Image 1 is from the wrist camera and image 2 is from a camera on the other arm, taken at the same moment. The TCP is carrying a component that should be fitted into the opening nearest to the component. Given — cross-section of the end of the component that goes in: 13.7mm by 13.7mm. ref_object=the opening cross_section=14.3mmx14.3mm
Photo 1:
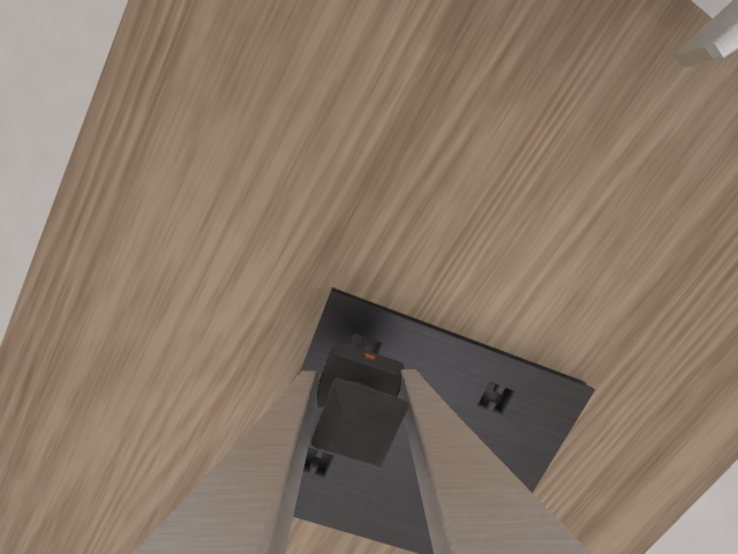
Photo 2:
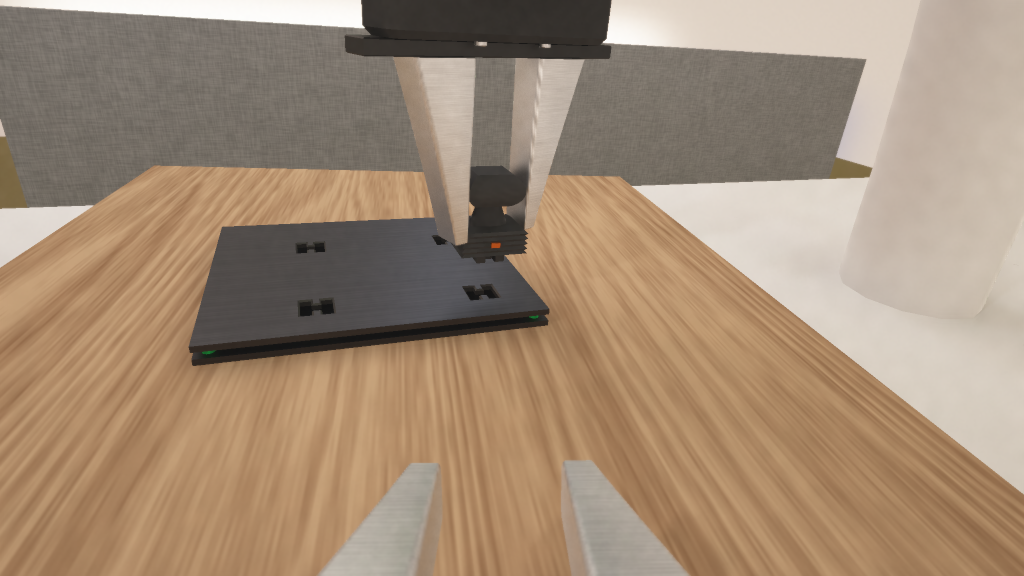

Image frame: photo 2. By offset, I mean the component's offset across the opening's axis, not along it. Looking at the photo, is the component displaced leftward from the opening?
No

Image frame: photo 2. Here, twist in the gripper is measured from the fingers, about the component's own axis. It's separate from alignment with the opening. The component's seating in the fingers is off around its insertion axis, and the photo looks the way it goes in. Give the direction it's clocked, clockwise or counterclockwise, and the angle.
clockwise, 21°

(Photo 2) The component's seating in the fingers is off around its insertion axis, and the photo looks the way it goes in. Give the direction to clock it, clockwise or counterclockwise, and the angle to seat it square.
counterclockwise, 21°

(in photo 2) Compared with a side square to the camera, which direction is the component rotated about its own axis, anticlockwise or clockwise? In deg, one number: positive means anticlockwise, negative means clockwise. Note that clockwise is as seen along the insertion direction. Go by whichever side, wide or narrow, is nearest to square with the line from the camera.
19

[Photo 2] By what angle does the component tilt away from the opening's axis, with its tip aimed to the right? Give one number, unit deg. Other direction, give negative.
0

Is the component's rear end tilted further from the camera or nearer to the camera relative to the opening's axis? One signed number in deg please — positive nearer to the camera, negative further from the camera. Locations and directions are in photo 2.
0
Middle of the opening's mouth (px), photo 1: [363, 351]
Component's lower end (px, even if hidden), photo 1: [359, 370]
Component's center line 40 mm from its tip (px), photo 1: [359, 433]
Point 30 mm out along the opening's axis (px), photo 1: [363, 383]
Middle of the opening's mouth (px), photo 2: [481, 291]
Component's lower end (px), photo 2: [485, 257]
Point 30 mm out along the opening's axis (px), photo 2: [484, 234]
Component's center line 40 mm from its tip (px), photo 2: [490, 175]
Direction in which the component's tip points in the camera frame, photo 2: [-0.07, 0.90, 0.43]
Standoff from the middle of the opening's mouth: 18 mm
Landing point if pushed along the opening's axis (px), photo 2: [483, 290]
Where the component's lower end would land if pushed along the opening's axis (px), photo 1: [359, 352]

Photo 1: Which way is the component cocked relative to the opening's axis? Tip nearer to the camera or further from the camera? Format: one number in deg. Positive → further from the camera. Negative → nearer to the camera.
0
